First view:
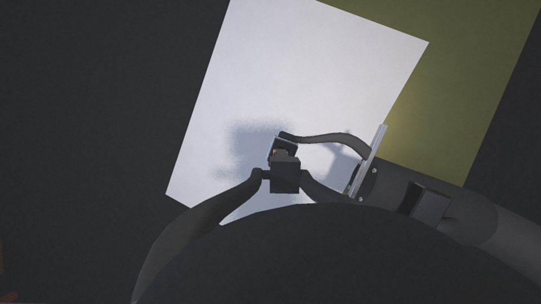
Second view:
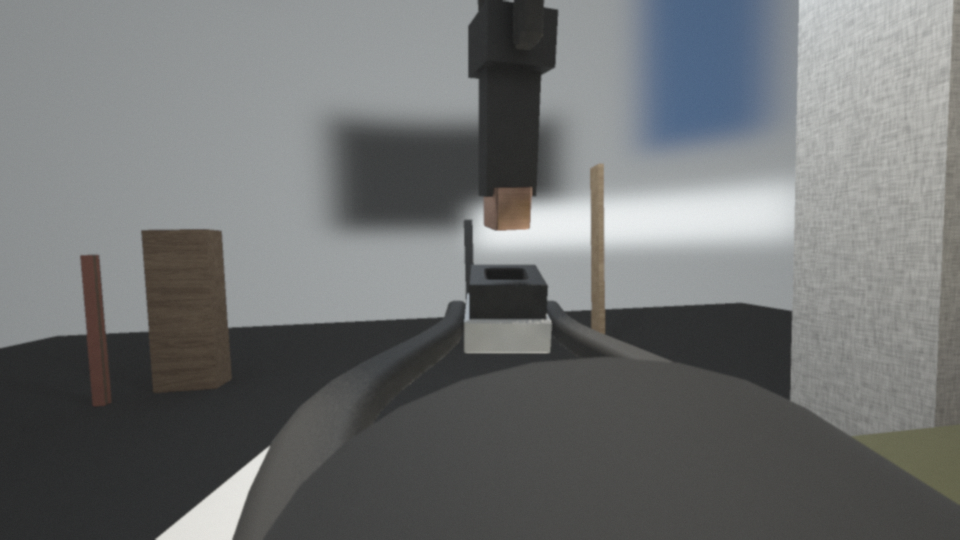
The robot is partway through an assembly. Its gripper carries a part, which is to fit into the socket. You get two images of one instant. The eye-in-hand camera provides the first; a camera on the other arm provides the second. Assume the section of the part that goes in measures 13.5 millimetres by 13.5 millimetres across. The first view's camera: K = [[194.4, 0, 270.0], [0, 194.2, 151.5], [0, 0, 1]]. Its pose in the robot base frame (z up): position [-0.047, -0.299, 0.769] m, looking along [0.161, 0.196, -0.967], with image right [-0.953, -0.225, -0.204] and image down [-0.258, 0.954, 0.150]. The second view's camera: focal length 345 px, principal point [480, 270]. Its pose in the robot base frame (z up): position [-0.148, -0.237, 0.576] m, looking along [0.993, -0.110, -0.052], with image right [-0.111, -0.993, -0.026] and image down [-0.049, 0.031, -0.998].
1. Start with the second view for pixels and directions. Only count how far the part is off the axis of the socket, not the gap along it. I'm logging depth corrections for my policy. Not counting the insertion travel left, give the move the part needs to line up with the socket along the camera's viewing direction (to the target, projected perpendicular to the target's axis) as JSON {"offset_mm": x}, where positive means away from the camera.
{"offset_mm": -5}
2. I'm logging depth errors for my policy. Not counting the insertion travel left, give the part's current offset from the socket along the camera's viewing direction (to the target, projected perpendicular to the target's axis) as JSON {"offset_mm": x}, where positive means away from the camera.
{"offset_mm": 5}
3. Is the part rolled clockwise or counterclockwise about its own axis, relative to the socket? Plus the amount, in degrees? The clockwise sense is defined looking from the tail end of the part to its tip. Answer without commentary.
counterclockwise, 18°
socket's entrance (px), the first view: [282, 154]
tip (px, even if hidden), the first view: [279, 156]
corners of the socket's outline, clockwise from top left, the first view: [278, 146], [291, 150], [286, 162], [274, 158]
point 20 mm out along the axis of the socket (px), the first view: [284, 158]
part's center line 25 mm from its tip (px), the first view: [281, 162]
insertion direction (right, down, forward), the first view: [-0.02, -0.20, 0.98]
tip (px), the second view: [506, 227]
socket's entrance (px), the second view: [505, 273]
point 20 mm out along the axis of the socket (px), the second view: [506, 217]
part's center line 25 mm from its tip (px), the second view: [507, 154]
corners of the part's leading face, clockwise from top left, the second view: [483, 226], [515, 224], [530, 229], [495, 231]
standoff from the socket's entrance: 16 mm
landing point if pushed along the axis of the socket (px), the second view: [505, 270]
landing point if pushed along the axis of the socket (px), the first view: [278, 152]
